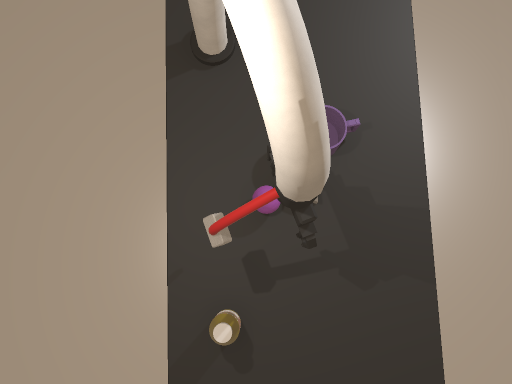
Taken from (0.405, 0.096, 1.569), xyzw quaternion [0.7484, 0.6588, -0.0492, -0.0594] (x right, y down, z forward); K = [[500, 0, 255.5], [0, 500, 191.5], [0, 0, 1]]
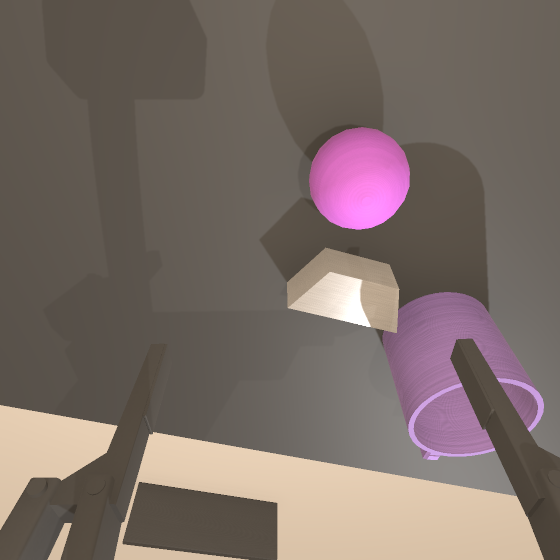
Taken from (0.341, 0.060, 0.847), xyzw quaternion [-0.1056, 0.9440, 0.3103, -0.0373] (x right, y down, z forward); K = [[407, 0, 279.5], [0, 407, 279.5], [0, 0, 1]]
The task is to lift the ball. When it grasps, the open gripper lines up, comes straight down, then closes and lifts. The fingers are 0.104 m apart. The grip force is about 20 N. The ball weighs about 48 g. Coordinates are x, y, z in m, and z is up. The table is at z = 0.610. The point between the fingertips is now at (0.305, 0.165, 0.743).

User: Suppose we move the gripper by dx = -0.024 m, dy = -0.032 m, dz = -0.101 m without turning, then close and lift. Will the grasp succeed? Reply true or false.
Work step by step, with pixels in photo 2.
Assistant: Open fingertips: (260, 179) and (456, 175)
Their height above the table: 0.031 m
Way in: clear.
The fingers overlap it by 0.022 m from their tips.
Width at the pads: 0.052 m
Once gripped, the pads press on it about 10° from head-on.
Weight: about 48 g
Center of mass: (358, 179), 0.003 m horizontally from the middle of where it's gripped
The pads can hold that.
Answer: true
